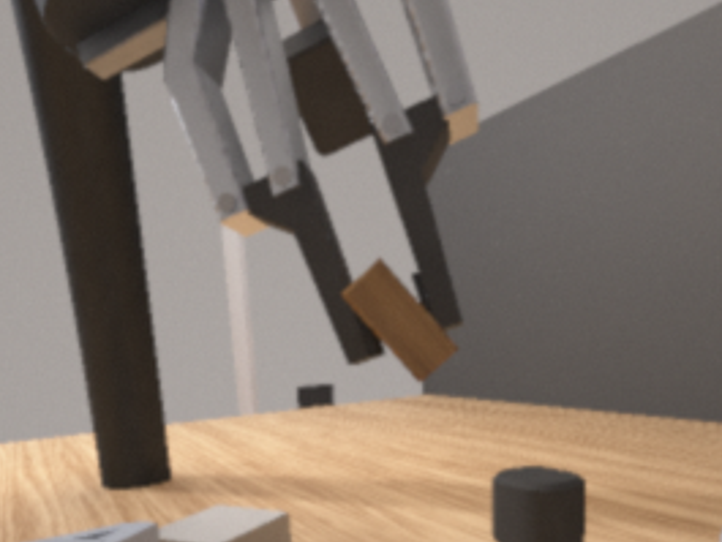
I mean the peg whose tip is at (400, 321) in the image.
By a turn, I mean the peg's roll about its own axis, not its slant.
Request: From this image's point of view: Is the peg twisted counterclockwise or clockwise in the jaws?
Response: counterclockwise

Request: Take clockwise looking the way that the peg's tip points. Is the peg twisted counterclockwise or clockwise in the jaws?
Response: clockwise
